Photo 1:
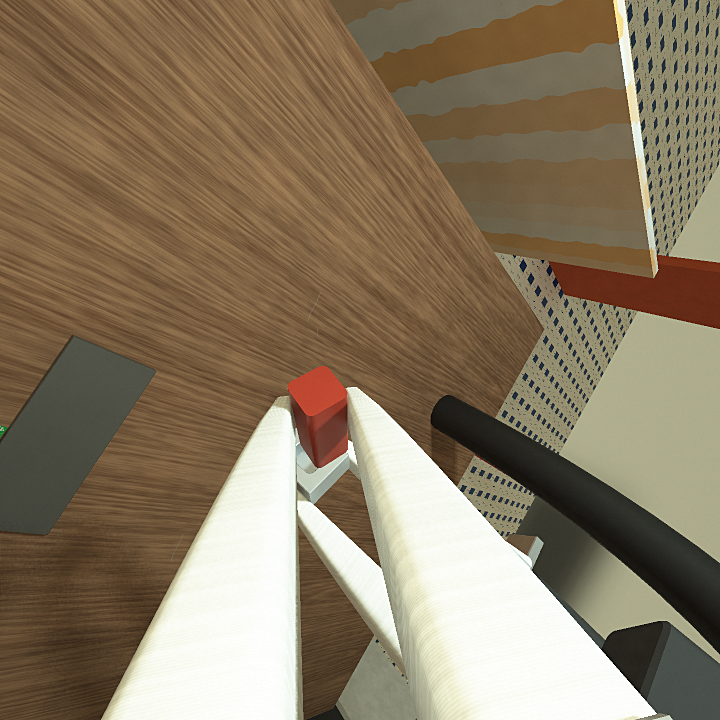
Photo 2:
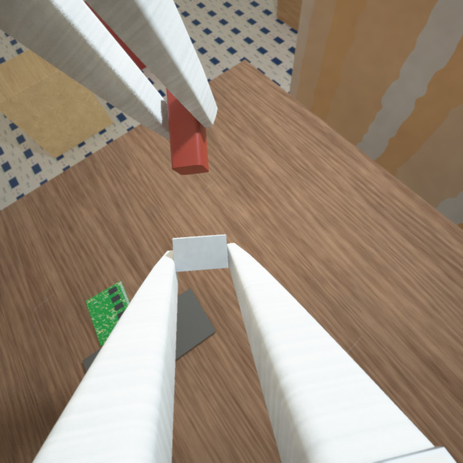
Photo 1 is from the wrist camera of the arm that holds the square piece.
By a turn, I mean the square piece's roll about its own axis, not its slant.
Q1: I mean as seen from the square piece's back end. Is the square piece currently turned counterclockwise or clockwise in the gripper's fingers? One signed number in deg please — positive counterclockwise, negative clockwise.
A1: 25.3
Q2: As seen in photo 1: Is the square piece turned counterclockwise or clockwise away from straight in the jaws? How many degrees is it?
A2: counterclockwise, 25.3°
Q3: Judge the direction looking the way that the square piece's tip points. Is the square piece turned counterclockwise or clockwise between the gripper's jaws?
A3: counterclockwise
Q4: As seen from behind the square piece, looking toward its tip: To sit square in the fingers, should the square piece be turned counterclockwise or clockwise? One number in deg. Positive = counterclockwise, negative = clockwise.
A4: -25.3
